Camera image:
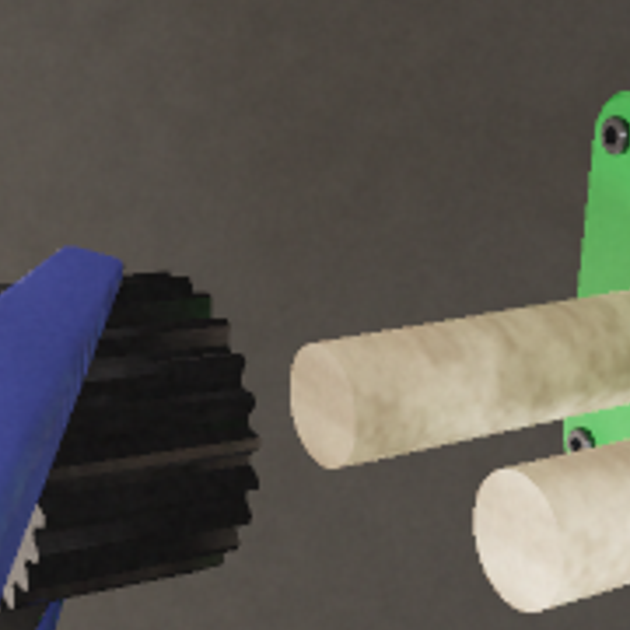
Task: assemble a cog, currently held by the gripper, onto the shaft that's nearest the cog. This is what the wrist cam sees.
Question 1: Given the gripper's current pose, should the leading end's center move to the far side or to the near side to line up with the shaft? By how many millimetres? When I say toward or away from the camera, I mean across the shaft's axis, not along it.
0.7 mm to the far side
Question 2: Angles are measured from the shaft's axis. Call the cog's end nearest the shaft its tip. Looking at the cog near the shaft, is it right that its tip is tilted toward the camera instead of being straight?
No
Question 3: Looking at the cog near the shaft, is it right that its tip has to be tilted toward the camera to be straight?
Yes
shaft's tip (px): (321, 406)
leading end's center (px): (179, 422)
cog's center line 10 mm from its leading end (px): (84, 435)
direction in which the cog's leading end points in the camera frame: [0.75, -0.13, 0.65]
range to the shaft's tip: 18.1 cm
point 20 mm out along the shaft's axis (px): (143, 441)
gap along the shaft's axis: 16.2 mm
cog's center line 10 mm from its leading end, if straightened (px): (82, 440)
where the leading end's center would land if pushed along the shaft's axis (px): (322, 394)
